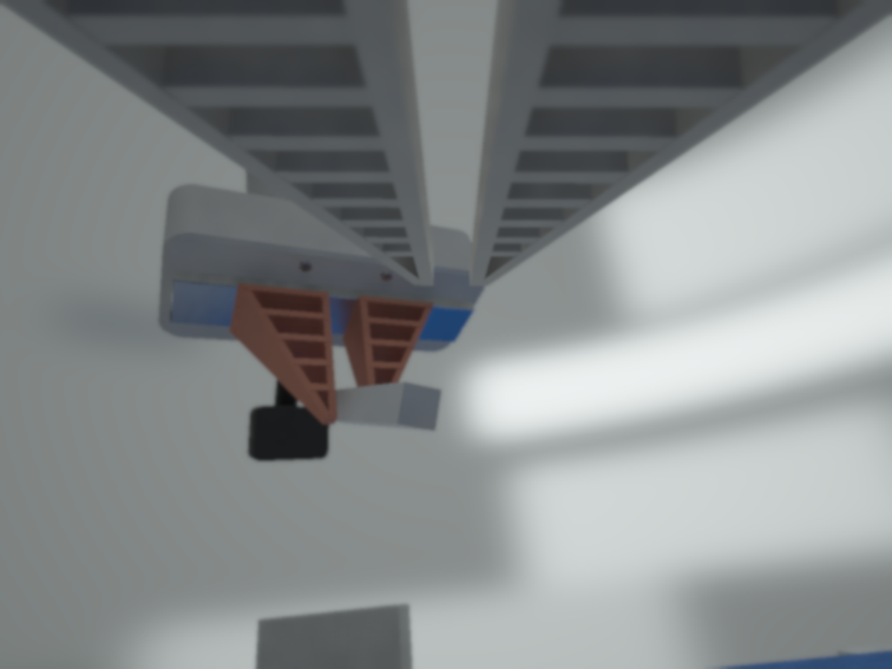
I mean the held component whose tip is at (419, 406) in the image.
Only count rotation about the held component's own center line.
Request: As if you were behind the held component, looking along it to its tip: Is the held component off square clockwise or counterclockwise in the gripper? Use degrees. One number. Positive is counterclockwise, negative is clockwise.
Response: 9
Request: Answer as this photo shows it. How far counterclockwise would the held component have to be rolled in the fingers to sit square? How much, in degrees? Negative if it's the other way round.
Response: 9
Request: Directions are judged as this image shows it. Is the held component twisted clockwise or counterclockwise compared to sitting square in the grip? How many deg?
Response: 9 deg clockwise
